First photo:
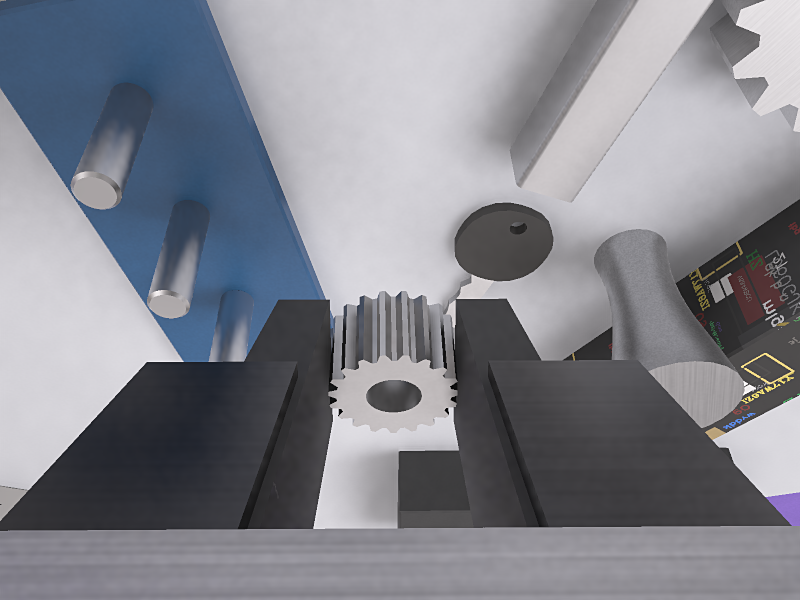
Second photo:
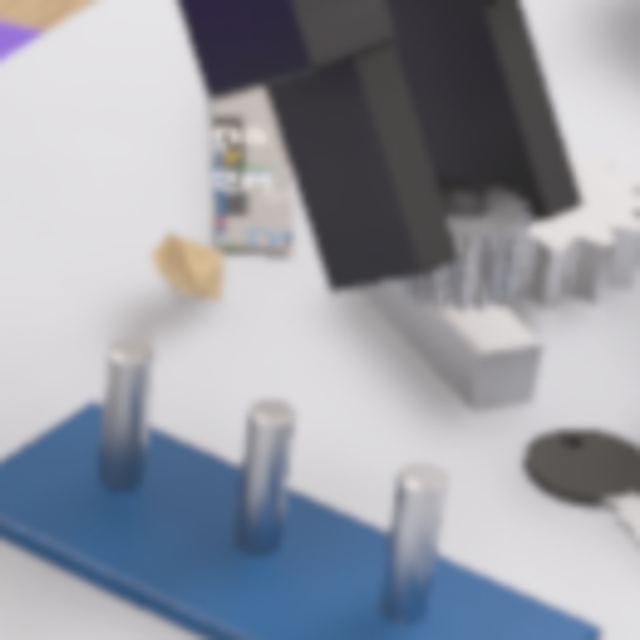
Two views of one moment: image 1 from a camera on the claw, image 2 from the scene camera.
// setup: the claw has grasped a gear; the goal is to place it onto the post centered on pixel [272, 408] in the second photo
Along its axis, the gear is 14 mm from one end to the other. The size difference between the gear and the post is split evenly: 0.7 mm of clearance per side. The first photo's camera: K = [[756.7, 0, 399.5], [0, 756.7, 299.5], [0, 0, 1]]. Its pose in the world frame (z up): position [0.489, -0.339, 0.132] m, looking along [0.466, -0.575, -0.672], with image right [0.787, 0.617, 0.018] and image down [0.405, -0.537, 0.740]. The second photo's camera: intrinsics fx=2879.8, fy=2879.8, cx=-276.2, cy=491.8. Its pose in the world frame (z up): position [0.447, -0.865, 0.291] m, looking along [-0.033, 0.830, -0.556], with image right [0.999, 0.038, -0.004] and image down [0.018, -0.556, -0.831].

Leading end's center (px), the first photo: (392, 333)
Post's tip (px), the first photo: (167, 306)
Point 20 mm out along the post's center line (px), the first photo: (146, 390)
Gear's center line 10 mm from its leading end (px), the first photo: (393, 376)
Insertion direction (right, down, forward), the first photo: [-0.02, -0.74, 0.67]
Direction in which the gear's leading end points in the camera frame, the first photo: [-0.02, -0.73, 0.68]
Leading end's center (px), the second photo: (451, 279)
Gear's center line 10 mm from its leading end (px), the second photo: (458, 228)
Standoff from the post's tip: 9 mm
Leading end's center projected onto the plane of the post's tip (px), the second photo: (443, 325)
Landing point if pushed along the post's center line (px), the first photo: (392, 297)

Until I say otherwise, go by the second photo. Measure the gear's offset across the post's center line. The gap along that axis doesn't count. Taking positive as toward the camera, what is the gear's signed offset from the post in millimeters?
-35 mm

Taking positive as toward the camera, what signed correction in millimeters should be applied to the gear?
+35 mm
